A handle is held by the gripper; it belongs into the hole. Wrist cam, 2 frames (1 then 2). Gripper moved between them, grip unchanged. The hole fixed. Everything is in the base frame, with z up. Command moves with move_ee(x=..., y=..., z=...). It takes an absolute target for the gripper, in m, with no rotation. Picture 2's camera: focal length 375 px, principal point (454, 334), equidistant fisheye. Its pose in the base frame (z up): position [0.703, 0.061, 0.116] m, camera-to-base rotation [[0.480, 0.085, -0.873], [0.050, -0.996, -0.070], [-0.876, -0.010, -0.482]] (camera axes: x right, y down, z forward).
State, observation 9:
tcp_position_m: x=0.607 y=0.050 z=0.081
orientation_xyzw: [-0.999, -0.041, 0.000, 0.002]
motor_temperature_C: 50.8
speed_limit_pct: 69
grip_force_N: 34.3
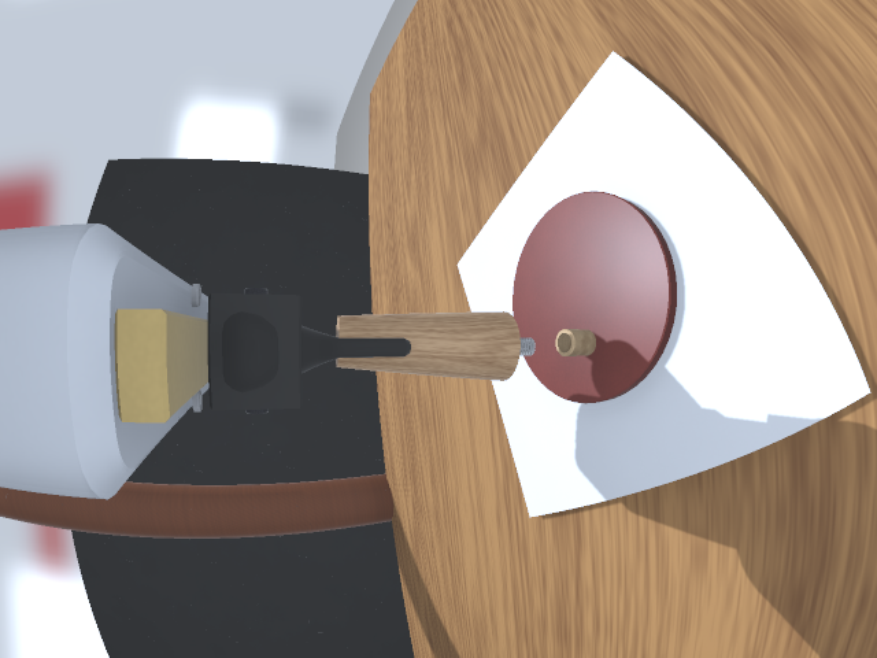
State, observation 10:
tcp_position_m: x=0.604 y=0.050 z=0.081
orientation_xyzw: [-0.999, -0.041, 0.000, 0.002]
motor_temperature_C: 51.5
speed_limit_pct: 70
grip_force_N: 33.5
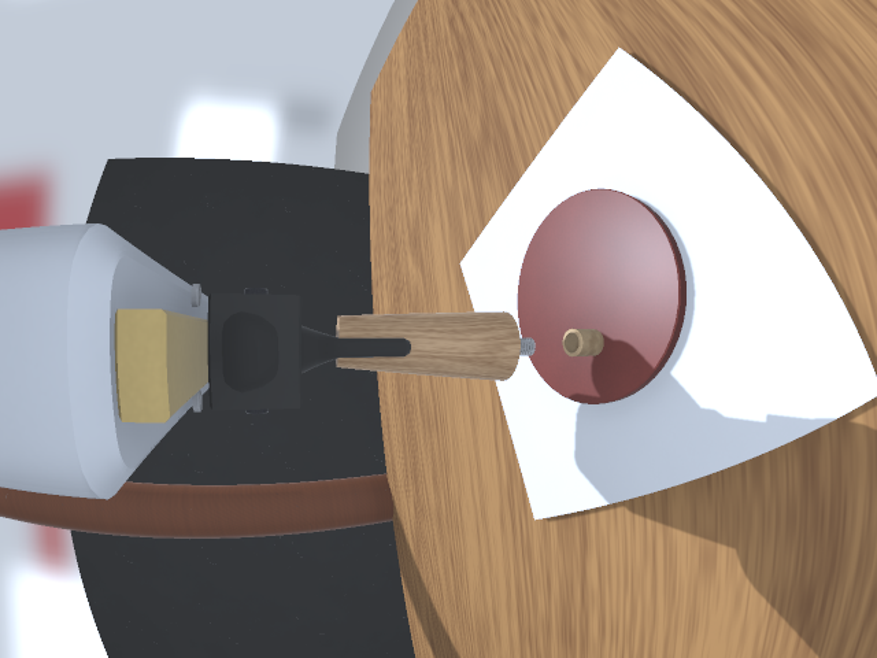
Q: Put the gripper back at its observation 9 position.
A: move_ee(x=0.607, y=0.050, z=0.081)
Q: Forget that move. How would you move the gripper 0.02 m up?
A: move_ee(x=0.604, y=0.050, z=0.101)
